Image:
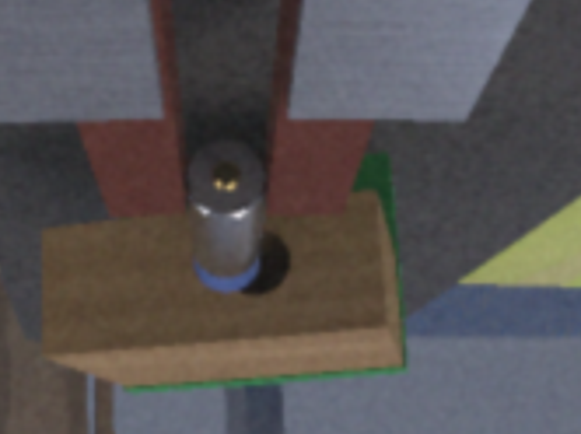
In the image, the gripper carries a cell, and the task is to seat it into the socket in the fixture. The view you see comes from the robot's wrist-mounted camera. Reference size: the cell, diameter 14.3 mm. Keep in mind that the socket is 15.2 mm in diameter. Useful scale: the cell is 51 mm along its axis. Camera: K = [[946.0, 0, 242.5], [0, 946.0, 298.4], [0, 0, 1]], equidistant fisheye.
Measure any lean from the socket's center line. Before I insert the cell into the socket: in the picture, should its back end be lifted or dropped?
Dropped
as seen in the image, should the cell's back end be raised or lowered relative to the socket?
it should be lowered.
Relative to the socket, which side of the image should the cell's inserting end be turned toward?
Right
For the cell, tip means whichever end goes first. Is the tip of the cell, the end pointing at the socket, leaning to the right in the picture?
No
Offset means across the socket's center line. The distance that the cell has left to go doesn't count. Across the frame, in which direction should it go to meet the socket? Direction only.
right
